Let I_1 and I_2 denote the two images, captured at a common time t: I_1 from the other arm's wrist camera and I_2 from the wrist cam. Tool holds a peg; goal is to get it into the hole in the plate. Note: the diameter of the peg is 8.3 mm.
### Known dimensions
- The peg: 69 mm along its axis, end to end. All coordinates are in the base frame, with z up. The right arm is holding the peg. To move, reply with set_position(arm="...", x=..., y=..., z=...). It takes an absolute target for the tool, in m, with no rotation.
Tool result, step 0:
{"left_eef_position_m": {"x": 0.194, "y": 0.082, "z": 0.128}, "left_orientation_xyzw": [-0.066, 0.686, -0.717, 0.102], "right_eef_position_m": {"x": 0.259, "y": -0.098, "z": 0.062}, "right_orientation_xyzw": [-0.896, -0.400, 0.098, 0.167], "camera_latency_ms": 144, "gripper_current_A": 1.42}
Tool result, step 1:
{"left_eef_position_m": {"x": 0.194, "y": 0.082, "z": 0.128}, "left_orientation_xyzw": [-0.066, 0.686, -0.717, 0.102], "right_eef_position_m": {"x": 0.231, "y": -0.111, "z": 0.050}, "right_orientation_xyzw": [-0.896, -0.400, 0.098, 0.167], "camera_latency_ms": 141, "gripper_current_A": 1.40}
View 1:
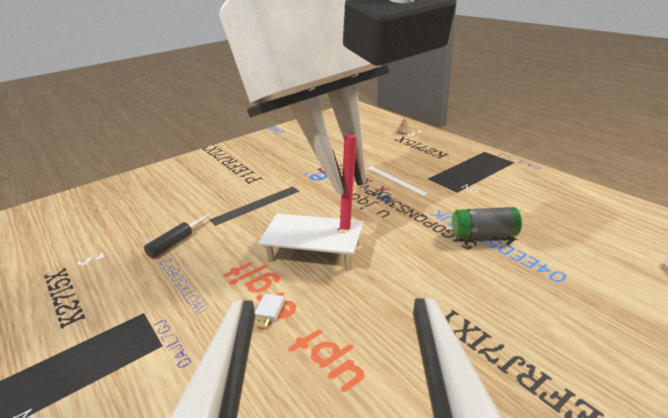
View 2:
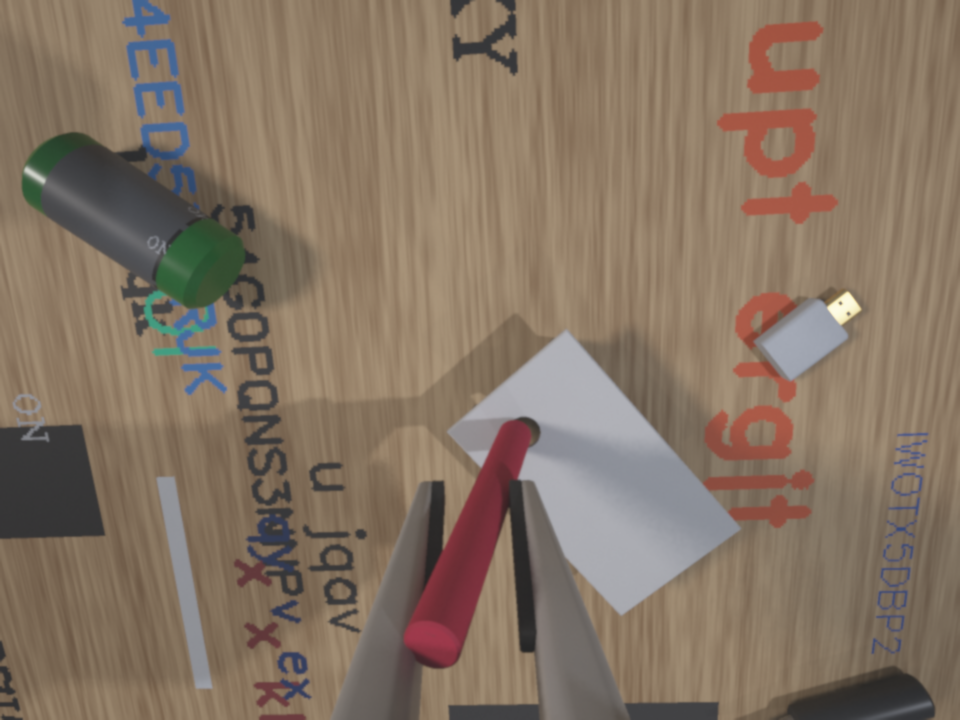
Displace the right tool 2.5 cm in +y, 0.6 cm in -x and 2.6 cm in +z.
set_position(arm="right", x=0.225, y=-0.086, z=0.076)
